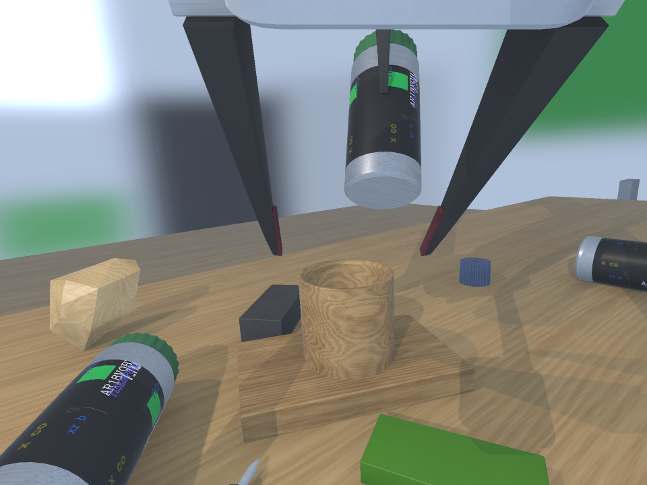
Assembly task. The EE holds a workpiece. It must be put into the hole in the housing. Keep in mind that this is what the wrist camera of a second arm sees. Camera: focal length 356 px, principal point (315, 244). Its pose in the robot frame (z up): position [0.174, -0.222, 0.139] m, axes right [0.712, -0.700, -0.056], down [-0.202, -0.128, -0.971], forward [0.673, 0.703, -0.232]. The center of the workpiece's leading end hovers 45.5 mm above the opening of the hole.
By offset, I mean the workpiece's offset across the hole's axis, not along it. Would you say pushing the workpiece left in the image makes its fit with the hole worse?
No
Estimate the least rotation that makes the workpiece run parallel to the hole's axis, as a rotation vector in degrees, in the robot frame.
[18, -29, 0]
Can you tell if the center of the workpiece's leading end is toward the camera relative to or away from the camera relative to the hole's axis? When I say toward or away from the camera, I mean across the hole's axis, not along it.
Away
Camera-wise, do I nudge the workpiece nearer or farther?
nearer
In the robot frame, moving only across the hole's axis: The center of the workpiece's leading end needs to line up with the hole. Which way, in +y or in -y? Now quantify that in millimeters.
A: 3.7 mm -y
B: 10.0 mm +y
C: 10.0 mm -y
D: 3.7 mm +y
B
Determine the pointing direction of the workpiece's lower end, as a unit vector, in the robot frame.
[-0.47, -0.30, -0.83]
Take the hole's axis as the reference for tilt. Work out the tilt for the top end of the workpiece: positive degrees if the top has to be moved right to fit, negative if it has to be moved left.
-3°
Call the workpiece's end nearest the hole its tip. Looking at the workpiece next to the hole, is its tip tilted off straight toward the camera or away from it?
Its tip is tilted off toward the camera.
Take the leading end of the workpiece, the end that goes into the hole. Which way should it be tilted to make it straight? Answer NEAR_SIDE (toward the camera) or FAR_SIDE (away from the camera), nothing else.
FAR_SIDE
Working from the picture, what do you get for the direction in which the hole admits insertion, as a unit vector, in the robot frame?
[0.00, 0.00, -1.00]
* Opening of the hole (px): (345, 272)
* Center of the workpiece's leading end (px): (382, 194)
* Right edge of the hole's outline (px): (387, 271)
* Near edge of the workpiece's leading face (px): (385, 176)
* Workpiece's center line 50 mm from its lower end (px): (383, 126)
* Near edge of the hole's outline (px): (343, 287)
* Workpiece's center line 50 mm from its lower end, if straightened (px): (380, 107)
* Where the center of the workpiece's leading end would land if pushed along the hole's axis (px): (382, 265)
